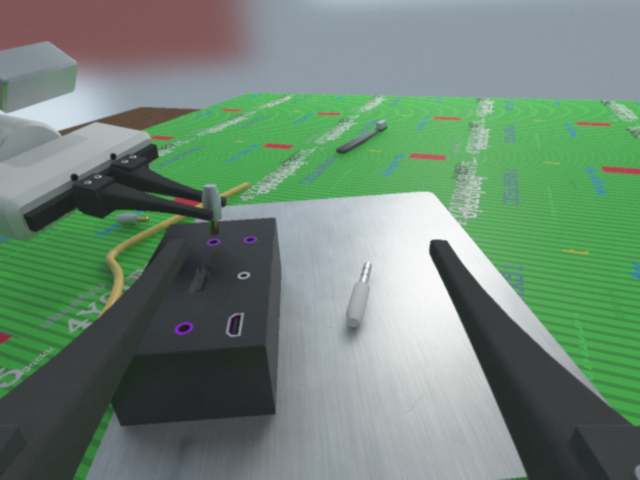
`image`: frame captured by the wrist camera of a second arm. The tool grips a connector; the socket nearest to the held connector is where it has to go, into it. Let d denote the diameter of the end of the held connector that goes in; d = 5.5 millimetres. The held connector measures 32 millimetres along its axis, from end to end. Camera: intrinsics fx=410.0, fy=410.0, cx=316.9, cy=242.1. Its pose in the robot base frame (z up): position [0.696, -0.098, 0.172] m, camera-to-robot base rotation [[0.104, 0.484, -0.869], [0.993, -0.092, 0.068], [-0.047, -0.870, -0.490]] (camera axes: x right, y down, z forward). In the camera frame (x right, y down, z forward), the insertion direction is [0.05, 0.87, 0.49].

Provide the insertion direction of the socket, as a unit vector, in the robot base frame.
[0.00, 0.00, -1.00]
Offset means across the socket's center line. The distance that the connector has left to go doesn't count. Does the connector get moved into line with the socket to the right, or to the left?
left
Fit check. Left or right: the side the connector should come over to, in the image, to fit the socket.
Left
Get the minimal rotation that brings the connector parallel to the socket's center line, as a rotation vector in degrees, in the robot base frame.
[4, 7, 0]
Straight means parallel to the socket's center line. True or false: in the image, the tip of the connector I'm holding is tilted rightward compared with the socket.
False
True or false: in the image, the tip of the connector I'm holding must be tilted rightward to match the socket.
True
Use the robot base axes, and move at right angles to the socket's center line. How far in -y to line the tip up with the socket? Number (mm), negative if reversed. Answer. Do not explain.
2
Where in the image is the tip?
(214, 234)
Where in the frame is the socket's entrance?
(213, 242)
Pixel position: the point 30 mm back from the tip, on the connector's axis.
(210, 188)
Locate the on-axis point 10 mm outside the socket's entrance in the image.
(210, 228)
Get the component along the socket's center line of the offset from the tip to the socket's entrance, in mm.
6 mm
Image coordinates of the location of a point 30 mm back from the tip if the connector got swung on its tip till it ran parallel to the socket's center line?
(206, 190)
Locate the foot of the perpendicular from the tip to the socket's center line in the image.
(211, 234)
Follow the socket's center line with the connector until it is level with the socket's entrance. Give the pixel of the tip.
(216, 242)
